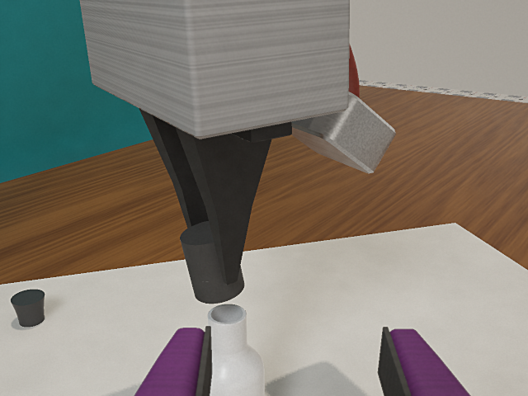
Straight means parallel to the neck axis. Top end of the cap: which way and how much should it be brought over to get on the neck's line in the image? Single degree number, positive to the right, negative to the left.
9.5°
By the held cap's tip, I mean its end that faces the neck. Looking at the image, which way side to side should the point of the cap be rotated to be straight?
Left
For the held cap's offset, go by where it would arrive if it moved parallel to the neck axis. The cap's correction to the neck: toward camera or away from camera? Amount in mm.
Toward camera, 4 mm.
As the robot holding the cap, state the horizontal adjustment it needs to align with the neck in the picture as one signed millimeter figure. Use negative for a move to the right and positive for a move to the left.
-3 mm
